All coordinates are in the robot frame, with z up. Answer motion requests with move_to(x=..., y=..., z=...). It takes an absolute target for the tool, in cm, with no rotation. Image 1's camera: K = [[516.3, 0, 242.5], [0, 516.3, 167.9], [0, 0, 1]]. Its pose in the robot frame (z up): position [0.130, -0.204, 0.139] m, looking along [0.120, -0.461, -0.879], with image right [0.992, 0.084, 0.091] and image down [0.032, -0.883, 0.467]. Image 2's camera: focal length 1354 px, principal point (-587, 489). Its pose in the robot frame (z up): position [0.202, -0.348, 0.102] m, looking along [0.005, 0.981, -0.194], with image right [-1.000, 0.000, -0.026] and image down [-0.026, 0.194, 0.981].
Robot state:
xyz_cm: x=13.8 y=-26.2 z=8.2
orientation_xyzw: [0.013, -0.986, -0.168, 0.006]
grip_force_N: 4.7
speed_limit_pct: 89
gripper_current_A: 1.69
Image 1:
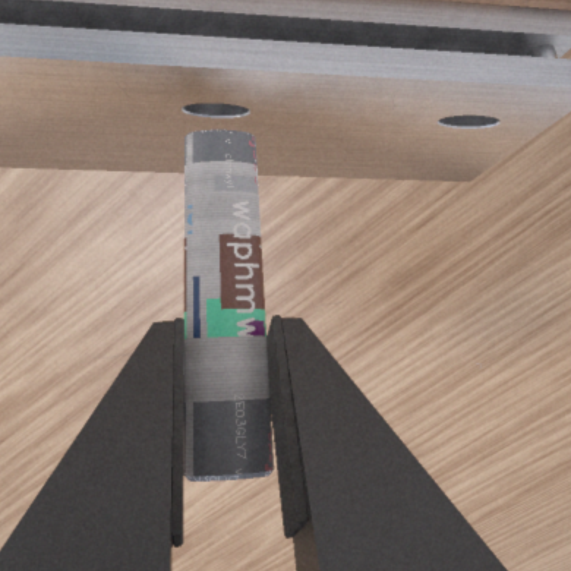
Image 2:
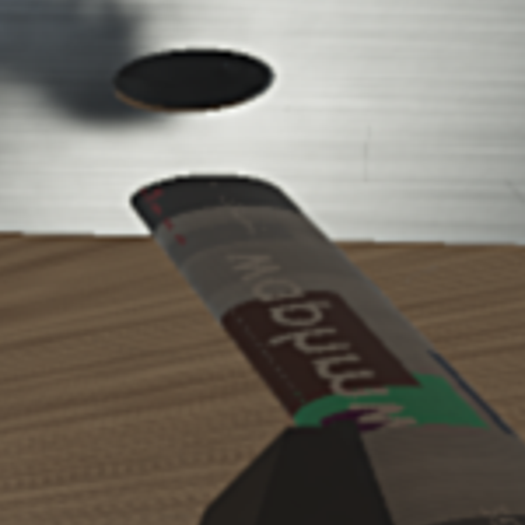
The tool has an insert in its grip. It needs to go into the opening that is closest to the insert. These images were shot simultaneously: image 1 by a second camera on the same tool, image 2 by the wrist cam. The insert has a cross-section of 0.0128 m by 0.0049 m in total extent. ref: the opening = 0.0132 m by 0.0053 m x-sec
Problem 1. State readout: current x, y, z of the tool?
x=13.8 y=-26.2 z=8.2

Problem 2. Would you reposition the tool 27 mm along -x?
move_to(x=11.1, y=-26.2, z=8.2)
